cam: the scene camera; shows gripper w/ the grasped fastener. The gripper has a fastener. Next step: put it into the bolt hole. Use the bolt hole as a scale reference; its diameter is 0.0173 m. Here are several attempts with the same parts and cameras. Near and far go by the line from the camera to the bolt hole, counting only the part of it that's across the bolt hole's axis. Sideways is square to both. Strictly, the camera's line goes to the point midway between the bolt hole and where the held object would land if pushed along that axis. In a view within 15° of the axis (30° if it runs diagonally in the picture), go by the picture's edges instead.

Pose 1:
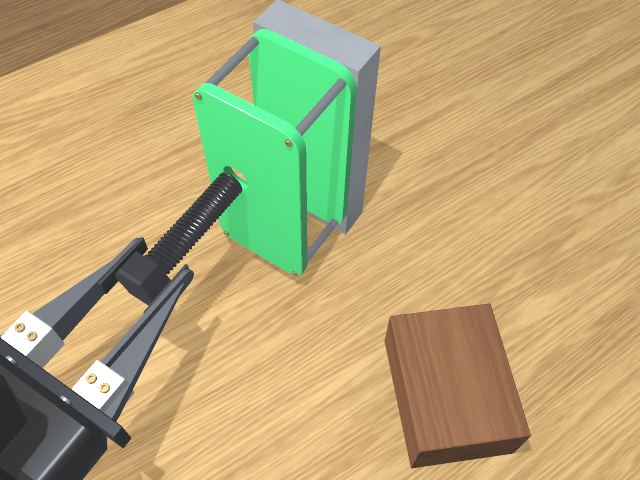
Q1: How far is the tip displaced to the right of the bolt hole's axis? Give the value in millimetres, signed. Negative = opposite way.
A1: 0.0

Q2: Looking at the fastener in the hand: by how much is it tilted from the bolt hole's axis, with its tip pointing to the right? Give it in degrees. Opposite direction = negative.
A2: 0.0

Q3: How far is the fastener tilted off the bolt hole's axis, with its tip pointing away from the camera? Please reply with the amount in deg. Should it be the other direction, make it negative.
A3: 0.0
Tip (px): (231, 182)

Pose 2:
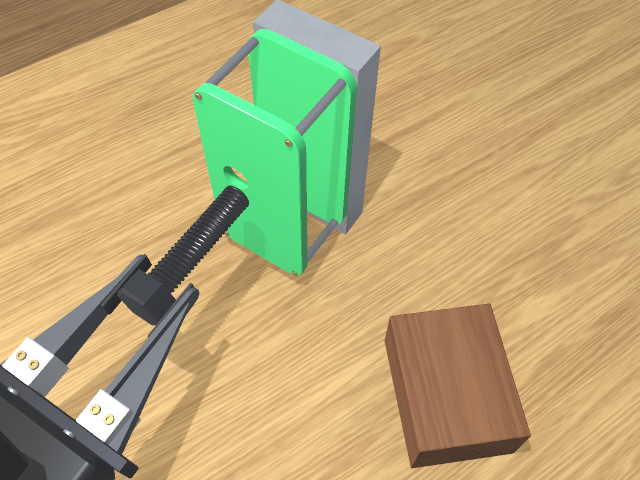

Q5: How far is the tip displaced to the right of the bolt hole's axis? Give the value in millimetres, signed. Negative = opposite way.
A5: 7.4

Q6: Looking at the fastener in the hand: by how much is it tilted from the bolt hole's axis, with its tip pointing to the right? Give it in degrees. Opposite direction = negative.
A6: 0.0

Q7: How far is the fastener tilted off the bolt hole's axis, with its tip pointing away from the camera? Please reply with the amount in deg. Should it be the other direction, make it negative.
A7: 0.0
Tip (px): (238, 195)

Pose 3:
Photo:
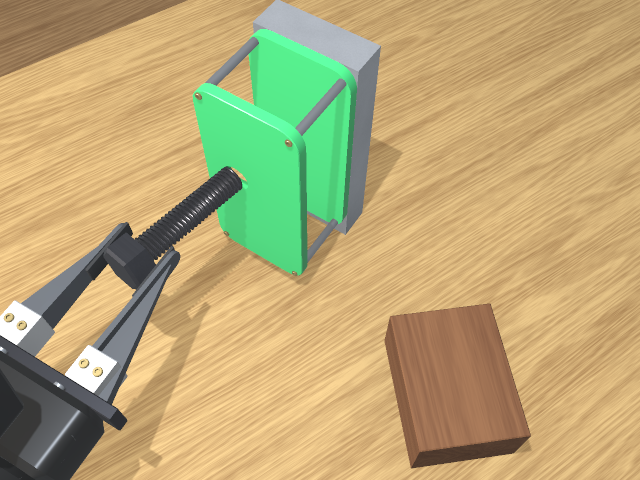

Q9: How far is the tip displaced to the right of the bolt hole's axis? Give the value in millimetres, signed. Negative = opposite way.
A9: -1.1

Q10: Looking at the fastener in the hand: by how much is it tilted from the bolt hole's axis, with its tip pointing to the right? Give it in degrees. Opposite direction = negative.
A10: 7.6
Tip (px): (233, 177)

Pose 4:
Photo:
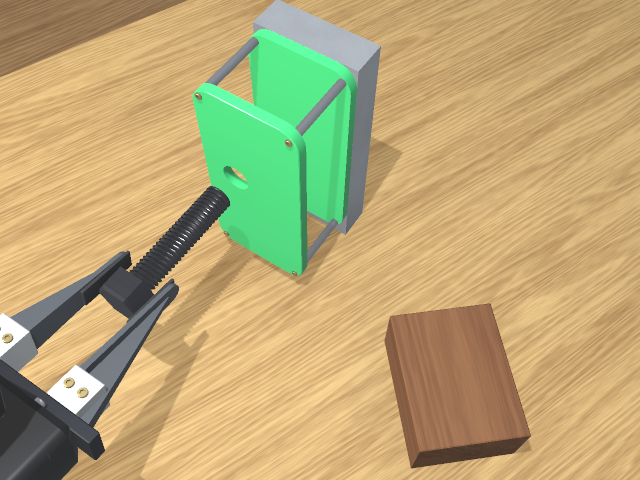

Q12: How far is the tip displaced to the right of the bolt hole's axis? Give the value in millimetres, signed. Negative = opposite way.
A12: 0.1

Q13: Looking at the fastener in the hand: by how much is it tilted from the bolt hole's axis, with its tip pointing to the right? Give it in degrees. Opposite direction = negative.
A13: 0.5
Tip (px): (219, 195)

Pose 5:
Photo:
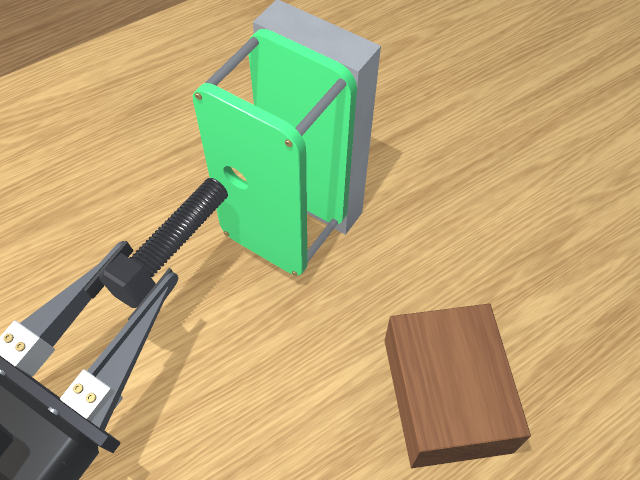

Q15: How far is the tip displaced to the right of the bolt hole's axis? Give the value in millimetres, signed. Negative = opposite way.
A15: -3.8

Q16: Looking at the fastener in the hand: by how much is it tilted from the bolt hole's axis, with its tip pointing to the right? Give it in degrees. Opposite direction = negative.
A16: 1.2

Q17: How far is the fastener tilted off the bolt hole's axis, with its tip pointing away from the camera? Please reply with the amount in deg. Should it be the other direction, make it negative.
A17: 2.1
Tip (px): (217, 187)

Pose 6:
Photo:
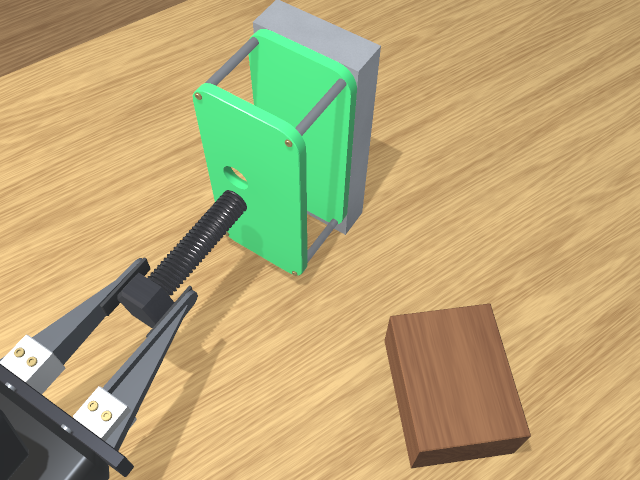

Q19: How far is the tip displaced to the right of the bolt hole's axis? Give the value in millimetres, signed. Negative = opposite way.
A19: 8.3

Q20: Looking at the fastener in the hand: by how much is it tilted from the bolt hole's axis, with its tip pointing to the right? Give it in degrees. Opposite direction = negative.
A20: 0.0

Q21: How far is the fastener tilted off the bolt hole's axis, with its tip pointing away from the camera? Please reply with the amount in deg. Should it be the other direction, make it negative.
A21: 0.0
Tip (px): (236, 200)

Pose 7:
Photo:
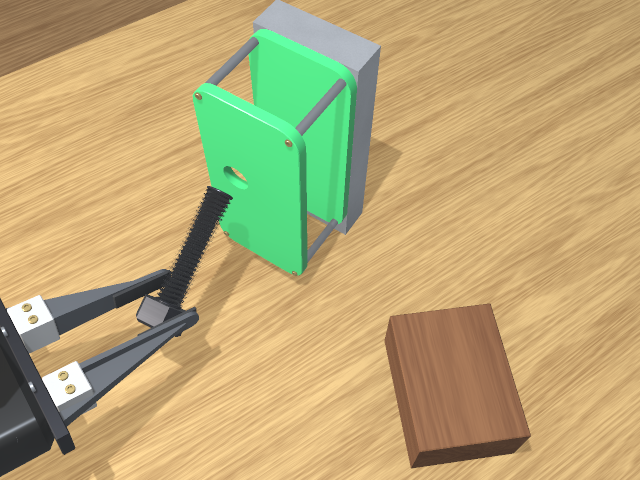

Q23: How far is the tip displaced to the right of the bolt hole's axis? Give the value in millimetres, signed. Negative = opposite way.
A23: -1.1

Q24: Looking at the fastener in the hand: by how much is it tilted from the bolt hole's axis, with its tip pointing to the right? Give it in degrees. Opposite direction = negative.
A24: -16.8

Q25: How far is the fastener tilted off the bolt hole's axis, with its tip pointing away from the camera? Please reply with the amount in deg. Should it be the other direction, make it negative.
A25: -18.4
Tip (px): (220, 191)
